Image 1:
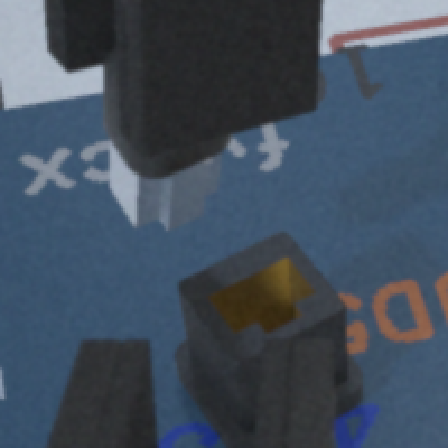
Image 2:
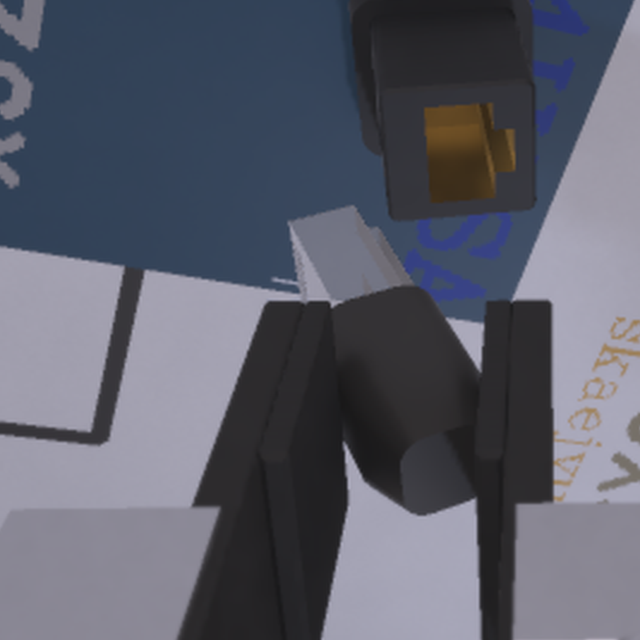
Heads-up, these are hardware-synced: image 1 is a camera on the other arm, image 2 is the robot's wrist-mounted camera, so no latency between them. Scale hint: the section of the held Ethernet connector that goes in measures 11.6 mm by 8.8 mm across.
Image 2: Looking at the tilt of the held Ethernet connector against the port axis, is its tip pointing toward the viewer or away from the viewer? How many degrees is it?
0°
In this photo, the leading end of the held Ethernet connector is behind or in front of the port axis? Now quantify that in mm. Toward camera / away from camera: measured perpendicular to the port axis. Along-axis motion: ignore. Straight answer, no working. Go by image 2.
behind, 4.6 mm
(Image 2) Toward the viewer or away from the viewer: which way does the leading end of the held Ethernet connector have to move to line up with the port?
toward
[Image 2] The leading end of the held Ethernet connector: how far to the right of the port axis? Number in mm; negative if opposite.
-14.8
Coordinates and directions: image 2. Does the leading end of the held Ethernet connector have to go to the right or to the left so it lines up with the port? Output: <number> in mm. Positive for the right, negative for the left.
14.8
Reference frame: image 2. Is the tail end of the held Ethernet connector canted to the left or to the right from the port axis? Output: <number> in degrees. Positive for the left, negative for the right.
-16
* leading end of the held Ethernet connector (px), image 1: (163, 190)
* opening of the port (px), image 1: (261, 294)
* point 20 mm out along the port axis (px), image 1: (251, 191)
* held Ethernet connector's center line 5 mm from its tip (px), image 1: (165, 170)
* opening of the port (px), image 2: (460, 154)
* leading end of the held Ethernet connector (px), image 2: (327, 258)
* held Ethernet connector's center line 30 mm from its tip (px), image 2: (434, 449)
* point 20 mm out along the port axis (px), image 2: (483, 270)
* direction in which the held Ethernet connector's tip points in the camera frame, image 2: [-0.44, -0.57, 0.69]
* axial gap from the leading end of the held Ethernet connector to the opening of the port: 9.3 mm
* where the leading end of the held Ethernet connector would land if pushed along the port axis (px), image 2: (324, 205)
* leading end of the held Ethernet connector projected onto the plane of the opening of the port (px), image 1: (171, 237)
